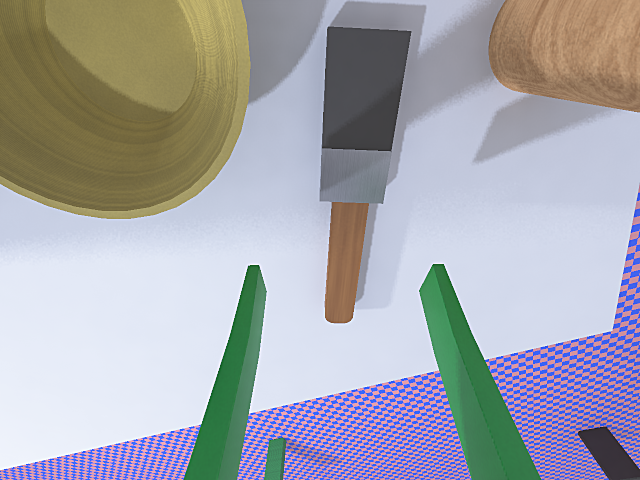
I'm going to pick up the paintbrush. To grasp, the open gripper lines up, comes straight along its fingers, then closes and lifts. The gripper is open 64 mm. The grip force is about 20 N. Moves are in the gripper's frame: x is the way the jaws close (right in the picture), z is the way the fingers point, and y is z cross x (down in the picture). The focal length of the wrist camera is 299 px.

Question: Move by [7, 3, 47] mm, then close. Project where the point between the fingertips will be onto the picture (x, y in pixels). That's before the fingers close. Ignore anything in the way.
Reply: [351, 201]

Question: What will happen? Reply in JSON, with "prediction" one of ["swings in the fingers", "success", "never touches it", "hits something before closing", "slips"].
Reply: {"prediction": "success"}

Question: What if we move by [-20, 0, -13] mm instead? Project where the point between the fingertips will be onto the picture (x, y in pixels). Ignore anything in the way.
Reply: [292, 309]

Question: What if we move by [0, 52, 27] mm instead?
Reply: [336, 285]
